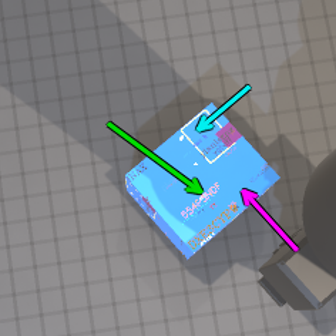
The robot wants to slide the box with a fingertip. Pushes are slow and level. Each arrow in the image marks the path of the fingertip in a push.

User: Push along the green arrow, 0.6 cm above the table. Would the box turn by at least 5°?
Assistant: No
